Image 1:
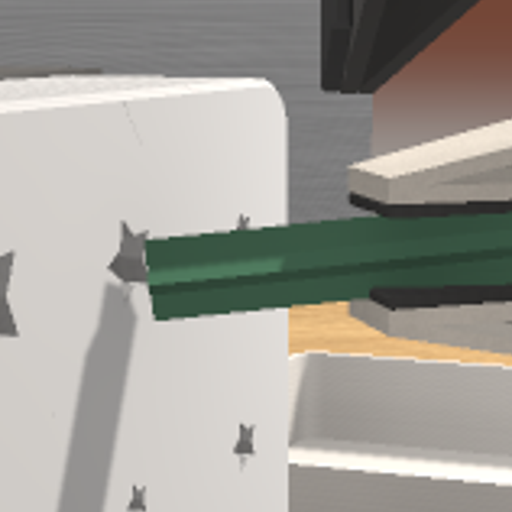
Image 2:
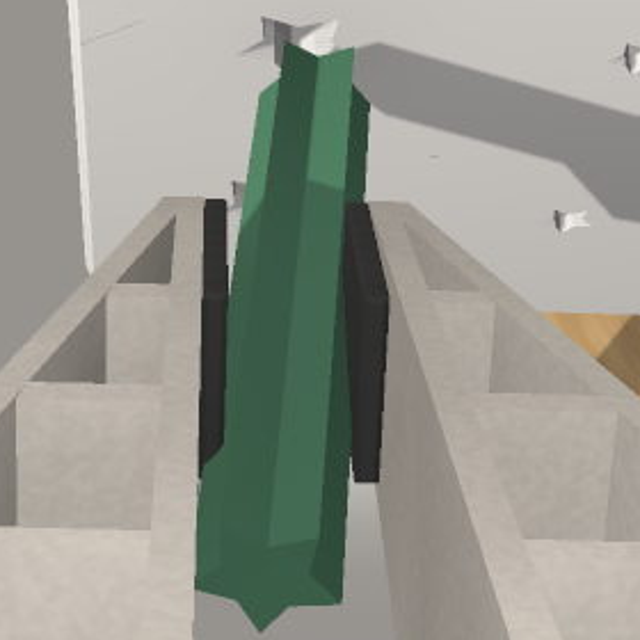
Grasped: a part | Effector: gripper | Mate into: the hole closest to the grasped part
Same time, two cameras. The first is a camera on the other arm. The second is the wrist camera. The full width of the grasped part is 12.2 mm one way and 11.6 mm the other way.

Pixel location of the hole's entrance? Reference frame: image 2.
(296, 46)
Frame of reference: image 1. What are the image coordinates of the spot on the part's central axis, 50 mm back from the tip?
(484, 243)
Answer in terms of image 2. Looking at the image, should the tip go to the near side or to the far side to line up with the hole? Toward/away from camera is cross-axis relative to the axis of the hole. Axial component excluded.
near side
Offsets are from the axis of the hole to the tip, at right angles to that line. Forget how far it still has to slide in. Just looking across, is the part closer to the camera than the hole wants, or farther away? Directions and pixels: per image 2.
farther away
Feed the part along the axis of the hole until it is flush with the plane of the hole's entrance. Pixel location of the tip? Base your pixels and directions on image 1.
(127, 277)
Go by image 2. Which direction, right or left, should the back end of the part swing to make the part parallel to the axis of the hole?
right
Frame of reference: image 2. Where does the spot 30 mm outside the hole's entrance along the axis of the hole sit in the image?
(298, 295)
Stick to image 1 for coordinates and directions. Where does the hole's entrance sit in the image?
(130, 261)
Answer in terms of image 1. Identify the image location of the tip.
(149, 278)
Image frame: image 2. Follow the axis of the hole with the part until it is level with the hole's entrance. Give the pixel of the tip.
(315, 53)
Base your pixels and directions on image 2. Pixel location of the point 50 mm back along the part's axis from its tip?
(283, 398)
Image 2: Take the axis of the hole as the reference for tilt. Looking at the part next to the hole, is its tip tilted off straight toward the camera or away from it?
Its tip is tilted off away from the camera.
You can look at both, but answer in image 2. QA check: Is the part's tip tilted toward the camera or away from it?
The tip is tilted 25.2° away from the camera.
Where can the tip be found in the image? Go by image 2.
(316, 83)
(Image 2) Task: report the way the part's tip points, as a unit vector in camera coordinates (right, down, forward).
[0.11, -0.57, 0.82]
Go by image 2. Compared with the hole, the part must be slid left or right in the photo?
Left
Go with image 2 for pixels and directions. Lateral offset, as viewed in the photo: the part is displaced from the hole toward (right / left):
Right
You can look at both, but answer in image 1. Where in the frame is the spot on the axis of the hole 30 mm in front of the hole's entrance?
(315, 273)
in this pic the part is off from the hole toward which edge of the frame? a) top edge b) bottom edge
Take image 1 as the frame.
b
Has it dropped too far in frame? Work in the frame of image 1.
Yes
